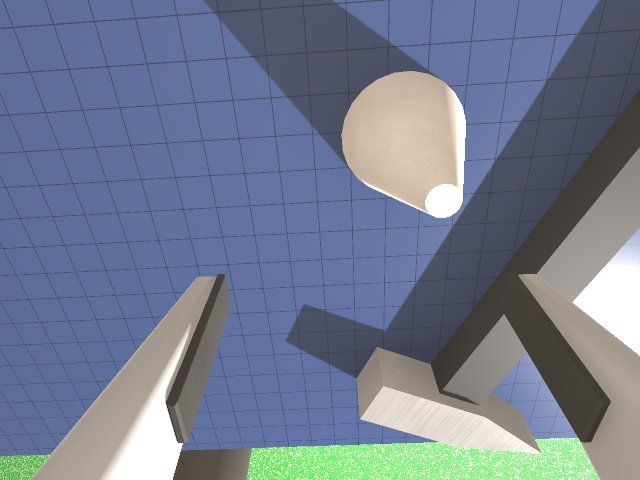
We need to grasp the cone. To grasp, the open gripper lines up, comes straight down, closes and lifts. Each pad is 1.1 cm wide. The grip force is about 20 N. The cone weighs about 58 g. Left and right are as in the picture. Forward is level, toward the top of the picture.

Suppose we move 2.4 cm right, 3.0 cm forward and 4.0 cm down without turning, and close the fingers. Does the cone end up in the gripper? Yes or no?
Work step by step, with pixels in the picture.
Open fingertips: (321, 136) and (551, 133)
Their height above the table: 5.1 cm
Way in: clear.
The fingers overlap it by 0.6 cm from their tips.
They meet a corner or a slope.
That's too steep for friction to hold.
Answer: No
